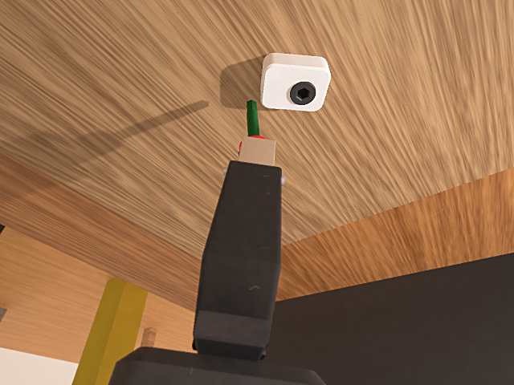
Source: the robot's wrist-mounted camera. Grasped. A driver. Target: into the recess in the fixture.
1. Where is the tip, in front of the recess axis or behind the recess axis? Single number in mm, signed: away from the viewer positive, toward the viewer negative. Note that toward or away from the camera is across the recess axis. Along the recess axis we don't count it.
3
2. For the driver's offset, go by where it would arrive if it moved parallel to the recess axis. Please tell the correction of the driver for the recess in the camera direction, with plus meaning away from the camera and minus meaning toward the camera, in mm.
-3 mm
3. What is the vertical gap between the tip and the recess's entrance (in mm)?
1
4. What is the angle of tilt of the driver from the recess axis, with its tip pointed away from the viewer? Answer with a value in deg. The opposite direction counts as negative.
-7
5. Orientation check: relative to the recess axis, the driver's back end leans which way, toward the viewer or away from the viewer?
Away
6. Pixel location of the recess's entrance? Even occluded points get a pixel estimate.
(303, 94)
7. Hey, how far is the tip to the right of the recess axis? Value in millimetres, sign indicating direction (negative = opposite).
-34
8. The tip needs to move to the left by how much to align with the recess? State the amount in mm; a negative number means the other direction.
-34
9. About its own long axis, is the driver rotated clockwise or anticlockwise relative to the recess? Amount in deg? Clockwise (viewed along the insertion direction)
1° clockwise
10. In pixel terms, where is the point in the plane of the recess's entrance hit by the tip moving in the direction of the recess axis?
(251, 103)
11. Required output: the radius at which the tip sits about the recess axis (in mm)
34
